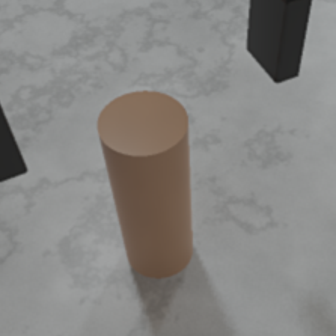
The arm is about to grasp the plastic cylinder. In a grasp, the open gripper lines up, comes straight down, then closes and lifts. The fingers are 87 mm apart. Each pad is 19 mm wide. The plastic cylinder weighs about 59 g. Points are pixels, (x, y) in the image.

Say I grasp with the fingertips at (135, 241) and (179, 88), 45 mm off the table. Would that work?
Yes
